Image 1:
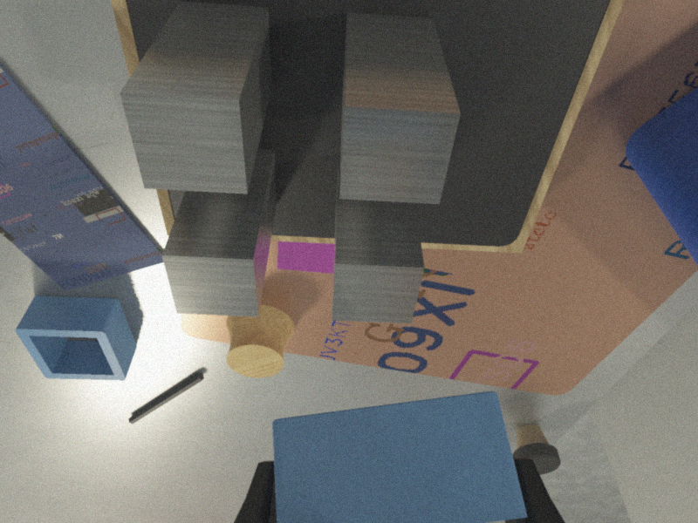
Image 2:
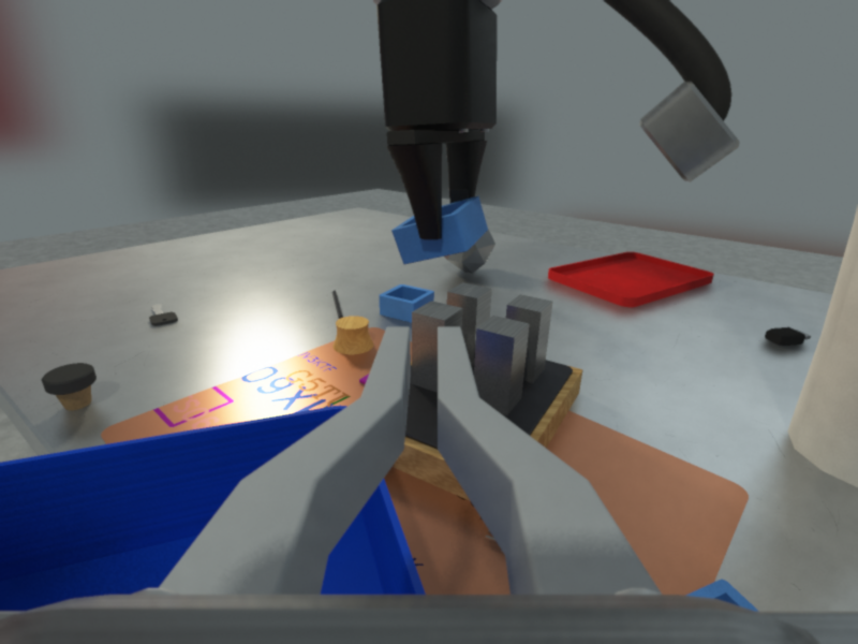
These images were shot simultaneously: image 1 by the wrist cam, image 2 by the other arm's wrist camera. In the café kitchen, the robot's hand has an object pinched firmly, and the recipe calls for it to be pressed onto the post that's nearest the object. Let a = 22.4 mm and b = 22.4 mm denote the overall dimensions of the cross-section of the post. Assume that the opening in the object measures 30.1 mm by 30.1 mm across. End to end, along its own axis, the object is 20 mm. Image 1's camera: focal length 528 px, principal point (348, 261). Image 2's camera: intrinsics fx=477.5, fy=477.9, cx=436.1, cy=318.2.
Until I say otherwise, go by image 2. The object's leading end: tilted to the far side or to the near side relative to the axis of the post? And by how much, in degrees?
near side, 2 deg
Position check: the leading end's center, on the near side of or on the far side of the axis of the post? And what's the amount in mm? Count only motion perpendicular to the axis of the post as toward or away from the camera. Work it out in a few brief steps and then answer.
Image 2: leading end at (446, 246), post at (437, 310)
Image 1: leading end at (384, 424), post at (375, 295)
Let g be the gap along the axis, d the offset away from image 2's camera, and s the offset to the right in image 2
s ≈ 4.3 mm
In image 2 it looks 35.9 mm out along the axis: 0.93 g + 0.38 d = 35.9
In image 1 it looks 0.6 mm across the axis (right is positive): -0.93 d - 0.38 s = 0.6
Solving: g = 39.6 mm, d = -2.4 mm
Answer: near side, 2.4 mm
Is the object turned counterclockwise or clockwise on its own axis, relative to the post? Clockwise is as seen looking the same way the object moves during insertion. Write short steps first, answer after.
Across its leading end, its midline runs from (416, 253) to (479, 239)
Matched to the post, that would run from (419, 251) to (477, 241)
So it's rolled about 8° counterclockwise
Answer: counterclockwise
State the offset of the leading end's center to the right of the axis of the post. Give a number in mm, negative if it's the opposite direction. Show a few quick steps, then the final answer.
Leading end at (446, 246), post at (437, 310)
Gap along the axis ≈ 39.8 mm
Pushed straight on, it lands at (444, 311)
Its miss has a component of 7.2 px right
Scale that way ≈ 1.67 px/mm
Offset = 7.2 / 1.67 = 4.3 mm
Answer: +4.3
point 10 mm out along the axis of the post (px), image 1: (376, 325)
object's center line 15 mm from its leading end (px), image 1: (395, 504)
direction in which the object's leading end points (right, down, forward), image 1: [-0.11, -0.88, 0.45]
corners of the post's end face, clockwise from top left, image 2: (411, 312), (431, 300), (462, 308), (444, 320)
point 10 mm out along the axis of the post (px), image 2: (438, 294)
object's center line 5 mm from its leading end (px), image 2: (444, 238)
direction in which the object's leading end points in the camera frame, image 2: [0.31, 0.89, 0.34]
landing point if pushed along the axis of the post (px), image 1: (377, 282)
